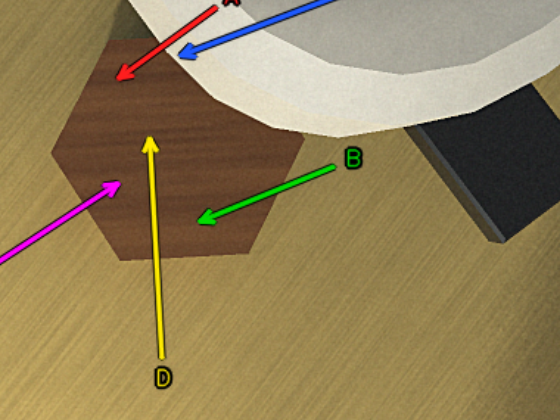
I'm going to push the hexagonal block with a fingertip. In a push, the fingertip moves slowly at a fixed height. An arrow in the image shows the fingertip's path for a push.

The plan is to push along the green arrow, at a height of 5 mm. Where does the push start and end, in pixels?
From (333, 166) to (200, 221)

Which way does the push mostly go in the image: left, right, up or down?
left

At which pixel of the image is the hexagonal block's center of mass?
(174, 149)

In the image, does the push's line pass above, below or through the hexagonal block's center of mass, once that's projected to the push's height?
Below it

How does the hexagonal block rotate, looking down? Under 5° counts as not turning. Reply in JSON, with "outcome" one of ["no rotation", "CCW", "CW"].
{"outcome": "CW"}
